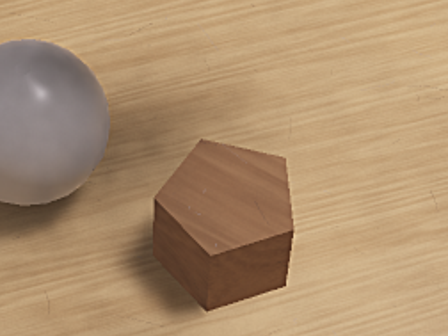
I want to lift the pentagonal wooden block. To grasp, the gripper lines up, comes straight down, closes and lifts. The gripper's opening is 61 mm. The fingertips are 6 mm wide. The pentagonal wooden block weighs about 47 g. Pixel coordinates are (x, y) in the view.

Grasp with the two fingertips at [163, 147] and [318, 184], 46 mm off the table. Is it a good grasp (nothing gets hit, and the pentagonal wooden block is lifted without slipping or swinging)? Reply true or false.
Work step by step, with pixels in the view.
Way in: clear.
Between the pads: nothing. They close 6 mm short of it.
Answer: false
